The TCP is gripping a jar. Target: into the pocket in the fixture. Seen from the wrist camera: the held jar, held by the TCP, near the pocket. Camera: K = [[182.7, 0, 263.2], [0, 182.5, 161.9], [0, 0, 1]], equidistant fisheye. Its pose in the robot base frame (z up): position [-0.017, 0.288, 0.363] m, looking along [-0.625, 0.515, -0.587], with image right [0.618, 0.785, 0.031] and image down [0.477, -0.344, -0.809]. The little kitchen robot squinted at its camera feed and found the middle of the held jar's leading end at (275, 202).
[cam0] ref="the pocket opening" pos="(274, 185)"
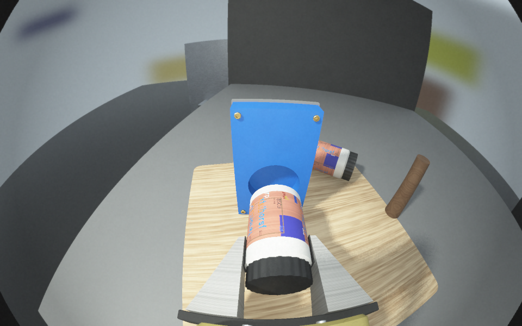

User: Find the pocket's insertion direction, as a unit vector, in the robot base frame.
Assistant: [-0.80, 0.60, 0.00]
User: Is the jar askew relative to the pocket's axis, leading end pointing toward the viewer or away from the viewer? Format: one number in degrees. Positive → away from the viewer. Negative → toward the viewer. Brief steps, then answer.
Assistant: Leading end at (275, 202)
50 mm back along its center line: (277, 252)
If it were straight, that would be at (279, 254)
The difference has a component of 1.6 px toward the viewer
At about 0.59 px/mm, that's 1.6 / 0.59 = 2.7 mm
Its rear end leans asin(2.7 / 50) = 3° that way, so its leading end points away from the viewer
=> 3
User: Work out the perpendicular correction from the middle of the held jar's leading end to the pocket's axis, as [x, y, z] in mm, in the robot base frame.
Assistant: [0.1, 0.1, 0.2]
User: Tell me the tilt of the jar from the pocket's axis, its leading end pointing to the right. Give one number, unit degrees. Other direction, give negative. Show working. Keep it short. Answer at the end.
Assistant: Leading end at (275, 202)
50 mm back along its center line: (277, 252)
If it were straight, that would be at (279, 254)
The difference has a component of 1.7 px to the left
At about 1.46 px/mm, that's 1.7 / 1.46 = 1.2 mm
Its rear end leans asin(1.2 / 50) = 1° that way, so its leading end points to the right
=> 1
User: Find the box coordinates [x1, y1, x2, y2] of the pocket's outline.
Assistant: [248, 165, 299, 202]
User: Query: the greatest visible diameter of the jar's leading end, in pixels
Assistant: 45
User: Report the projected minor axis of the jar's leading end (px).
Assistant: 32
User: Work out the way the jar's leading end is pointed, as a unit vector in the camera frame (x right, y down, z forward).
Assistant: [0.01, -0.55, 0.84]
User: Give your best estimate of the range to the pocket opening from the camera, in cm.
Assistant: 17.4 cm
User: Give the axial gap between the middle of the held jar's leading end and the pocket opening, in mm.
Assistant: 20.4
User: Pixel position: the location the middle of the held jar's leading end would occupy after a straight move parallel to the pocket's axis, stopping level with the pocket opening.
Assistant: (273, 186)
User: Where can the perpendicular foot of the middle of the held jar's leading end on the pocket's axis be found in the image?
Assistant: (275, 201)
